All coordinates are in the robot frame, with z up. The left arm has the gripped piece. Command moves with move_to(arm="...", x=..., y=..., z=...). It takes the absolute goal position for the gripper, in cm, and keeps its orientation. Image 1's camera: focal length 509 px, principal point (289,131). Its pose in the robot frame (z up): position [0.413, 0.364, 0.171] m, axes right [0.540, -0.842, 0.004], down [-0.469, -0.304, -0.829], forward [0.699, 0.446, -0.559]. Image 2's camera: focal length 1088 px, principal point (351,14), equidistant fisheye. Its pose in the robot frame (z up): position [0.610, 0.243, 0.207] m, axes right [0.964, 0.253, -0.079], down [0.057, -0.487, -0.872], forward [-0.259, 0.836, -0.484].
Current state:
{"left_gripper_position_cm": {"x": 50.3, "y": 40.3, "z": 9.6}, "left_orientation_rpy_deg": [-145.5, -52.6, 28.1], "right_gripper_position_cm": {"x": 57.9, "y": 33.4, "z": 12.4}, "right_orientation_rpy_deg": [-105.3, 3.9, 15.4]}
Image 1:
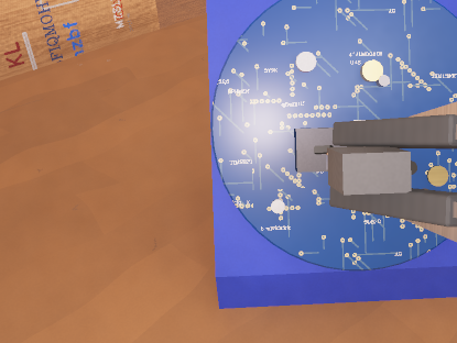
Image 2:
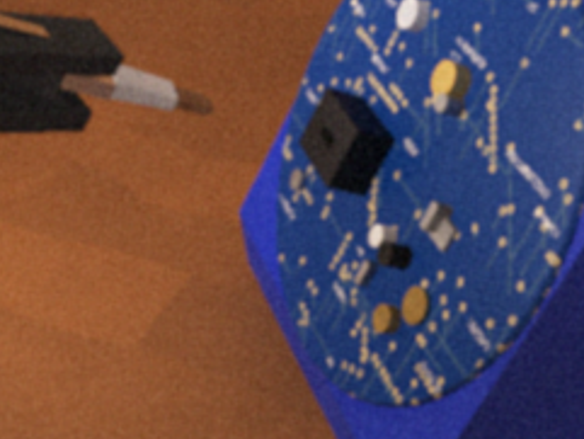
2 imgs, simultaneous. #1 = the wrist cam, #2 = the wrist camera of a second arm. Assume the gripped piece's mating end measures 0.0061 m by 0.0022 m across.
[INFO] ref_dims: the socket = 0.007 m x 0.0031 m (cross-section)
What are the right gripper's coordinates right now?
{"x": 57.9, "y": 33.4, "z": 12.4}
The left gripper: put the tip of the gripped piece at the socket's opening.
move_to(arm="left", x=52.3, y=41.8, z=8.0)
